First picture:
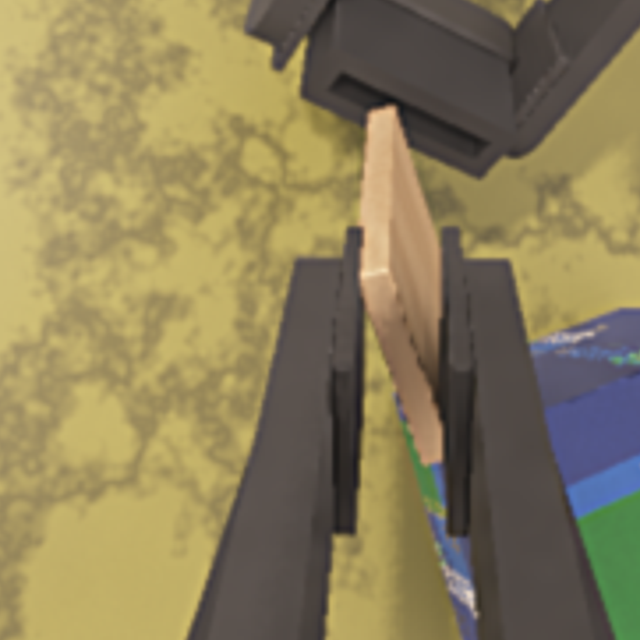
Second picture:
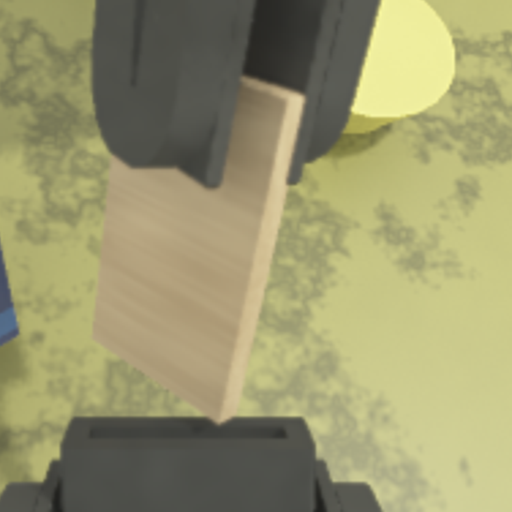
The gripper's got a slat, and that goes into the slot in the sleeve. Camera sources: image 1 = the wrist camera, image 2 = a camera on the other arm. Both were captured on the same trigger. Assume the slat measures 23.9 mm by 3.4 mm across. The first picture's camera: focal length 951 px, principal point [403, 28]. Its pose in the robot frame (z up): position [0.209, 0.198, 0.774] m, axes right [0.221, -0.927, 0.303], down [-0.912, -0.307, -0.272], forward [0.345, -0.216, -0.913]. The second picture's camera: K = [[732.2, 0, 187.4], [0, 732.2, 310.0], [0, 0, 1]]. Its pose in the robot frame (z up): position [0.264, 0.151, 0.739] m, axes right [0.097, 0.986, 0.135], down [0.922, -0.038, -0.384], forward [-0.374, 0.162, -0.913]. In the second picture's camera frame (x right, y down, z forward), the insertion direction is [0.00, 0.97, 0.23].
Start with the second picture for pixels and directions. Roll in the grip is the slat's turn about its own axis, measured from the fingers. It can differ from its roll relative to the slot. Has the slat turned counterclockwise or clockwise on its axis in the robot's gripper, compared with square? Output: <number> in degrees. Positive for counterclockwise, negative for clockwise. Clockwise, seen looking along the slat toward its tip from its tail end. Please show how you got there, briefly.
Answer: Across its tip, its midline runs from [100, 336] to [227, 420]
Square in the fingers, that would run from [120, 331] to [206, 428]
So it's rolled about 17° counterclockwise
Answer: 17

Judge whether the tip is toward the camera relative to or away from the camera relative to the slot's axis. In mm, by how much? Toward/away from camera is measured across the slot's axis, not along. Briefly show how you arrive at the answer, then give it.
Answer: The second picture: tip at [159, 375], slot at [187, 432]
The first picture: tip at [406, 184], slot at [410, 117]
Let g be the gap along the axis, d the offset away from the second picture's camera, and s the offset to the right in the second picture
s ≈ -3.6 mm
In the second picture it looks 7.4 mm out along the axis: 0.92 g + 0.39 d + 0.01 s = 7.4
In the first picture it looks -0.6 mm across the axis (right is positive): -0.51 d - 0.86 s = -0.6
Solving: g = 5.0 mm, d = 7.2 mm
Answer: away, 7.2 mm

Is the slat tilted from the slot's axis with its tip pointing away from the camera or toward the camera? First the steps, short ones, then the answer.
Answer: If it were straight, the slat would be seen about 72° from end-on
It's seen about 57° from end-on
Its tail end leans 72 - 57 = 15° toward the camera, so its tip points away from the camera
Answer: away

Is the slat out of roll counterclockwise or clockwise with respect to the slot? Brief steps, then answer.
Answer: Across its tip, its midline runs from [100, 336] to [227, 420]
Matched to the slot, that would run from [70, 362] to [248, 388]
So it's rolled about 42° clockwise
Answer: clockwise
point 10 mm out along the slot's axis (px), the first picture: [410, 167]
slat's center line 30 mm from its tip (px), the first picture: [406, 313]
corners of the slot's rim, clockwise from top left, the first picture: [341, 71], [490, 142], [475, 160], [326, 91]
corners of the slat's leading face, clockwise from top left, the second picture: [91, 339], [109, 333], [236, 415], [218, 425]
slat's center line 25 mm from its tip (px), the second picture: [188, 197]
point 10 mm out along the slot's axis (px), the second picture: [187, 355]
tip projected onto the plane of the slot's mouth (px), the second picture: [160, 411]
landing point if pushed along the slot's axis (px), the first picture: [406, 159]
